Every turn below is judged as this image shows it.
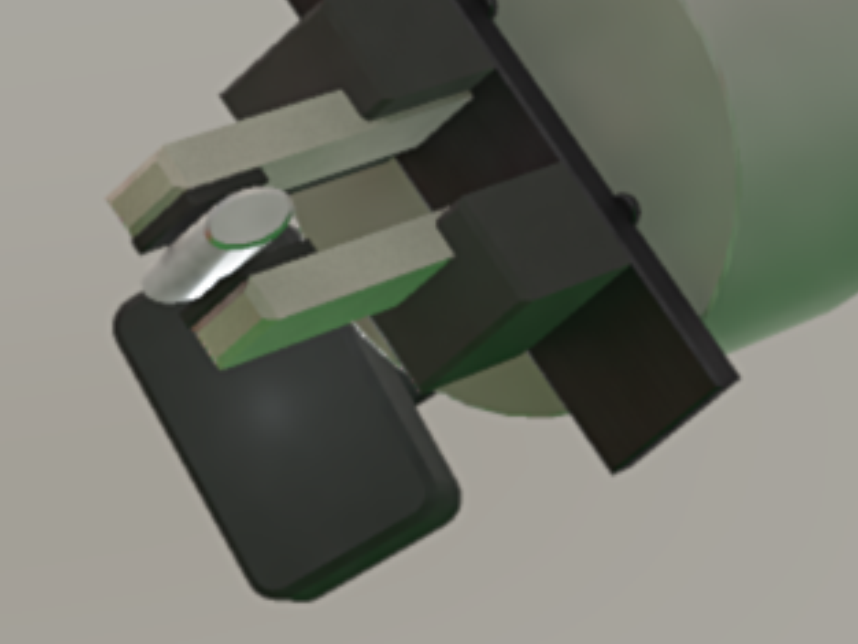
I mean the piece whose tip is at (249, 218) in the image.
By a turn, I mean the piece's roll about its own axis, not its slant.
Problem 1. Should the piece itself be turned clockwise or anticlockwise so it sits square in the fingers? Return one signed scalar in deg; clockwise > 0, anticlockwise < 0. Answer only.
-10.1
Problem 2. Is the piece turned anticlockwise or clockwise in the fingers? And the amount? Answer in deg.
10.1° clockwise
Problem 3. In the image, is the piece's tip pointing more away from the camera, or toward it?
Toward
